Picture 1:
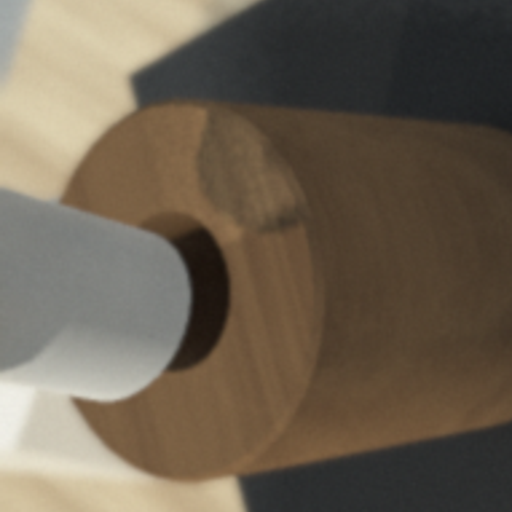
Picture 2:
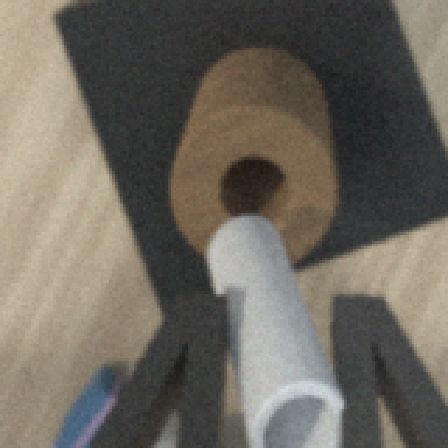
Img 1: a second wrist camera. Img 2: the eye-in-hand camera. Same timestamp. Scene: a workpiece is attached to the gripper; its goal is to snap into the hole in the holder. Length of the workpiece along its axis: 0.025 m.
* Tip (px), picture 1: (120,314)
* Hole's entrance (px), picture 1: (171,291)
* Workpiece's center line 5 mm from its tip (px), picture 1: (37,294)
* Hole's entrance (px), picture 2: (254,190)
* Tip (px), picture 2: (245,250)
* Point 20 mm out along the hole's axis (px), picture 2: (246,288)
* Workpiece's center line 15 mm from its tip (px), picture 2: (273,345)
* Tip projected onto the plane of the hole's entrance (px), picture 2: (247,221)
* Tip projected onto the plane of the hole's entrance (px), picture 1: (223,307)
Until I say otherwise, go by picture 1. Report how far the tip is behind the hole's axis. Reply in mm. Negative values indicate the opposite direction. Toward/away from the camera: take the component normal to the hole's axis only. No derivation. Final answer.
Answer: -3.9
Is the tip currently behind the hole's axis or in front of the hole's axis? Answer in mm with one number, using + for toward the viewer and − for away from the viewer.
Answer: 3.9
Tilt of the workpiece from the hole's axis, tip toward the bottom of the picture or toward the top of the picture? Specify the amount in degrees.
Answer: 14° down
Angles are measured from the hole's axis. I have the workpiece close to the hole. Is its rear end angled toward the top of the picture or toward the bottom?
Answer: Top
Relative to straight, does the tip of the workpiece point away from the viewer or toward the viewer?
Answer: away
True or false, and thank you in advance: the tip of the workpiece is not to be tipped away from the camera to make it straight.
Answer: True
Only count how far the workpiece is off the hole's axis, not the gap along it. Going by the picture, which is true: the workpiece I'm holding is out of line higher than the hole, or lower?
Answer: lower
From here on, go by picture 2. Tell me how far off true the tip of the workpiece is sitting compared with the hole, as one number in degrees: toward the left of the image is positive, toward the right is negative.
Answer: 14°
